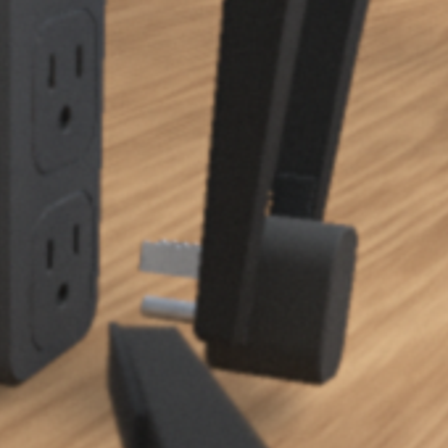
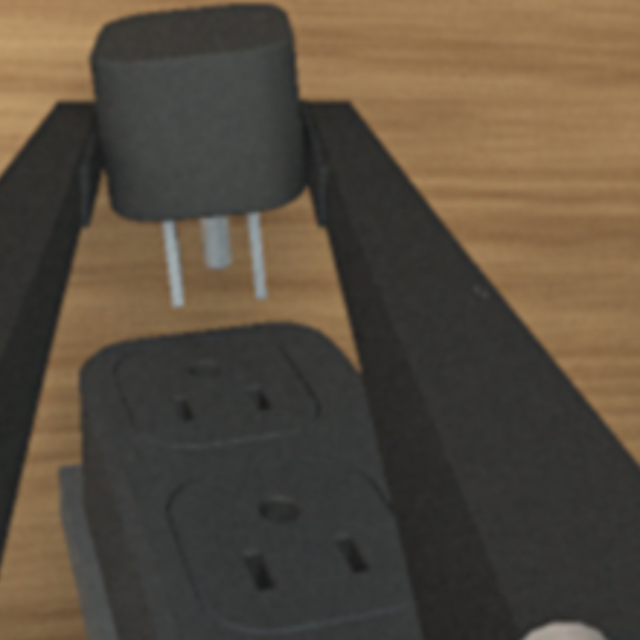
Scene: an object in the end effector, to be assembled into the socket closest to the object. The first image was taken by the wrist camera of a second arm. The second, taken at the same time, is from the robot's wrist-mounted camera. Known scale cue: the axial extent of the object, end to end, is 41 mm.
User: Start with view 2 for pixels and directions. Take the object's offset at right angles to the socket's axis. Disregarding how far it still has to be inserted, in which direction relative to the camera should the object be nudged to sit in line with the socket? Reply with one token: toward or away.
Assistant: away
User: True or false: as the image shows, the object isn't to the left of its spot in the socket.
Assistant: True
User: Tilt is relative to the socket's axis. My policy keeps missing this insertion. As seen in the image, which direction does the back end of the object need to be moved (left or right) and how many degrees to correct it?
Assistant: Right, 6 degrees
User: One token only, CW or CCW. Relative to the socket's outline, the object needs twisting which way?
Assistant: CCW
